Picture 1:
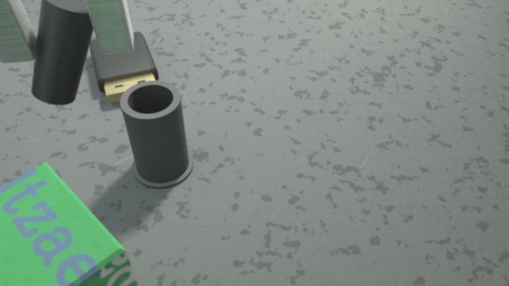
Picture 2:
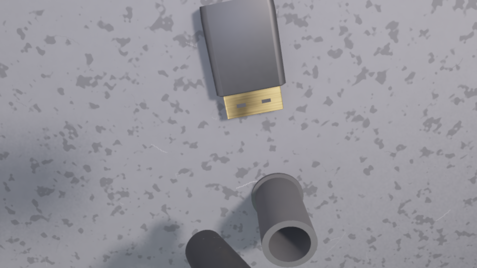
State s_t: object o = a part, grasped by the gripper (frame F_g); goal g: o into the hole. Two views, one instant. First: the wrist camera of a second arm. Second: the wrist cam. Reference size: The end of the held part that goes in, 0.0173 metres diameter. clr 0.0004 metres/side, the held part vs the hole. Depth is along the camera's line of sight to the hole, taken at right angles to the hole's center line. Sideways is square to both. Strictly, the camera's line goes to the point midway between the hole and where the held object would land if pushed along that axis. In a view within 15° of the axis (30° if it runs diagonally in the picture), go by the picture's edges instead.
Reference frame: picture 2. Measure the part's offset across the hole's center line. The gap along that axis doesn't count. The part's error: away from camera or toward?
Toward the camera.
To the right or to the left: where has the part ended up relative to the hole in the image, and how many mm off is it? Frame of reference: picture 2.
To the left, 35.6 mm
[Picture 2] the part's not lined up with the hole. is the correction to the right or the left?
to the right
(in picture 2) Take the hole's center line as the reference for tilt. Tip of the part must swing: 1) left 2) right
2
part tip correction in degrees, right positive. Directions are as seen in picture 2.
24
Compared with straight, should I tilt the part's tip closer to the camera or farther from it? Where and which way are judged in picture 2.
Closer to the camera.
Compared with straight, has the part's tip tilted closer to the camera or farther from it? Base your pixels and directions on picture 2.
Farther from the camera.
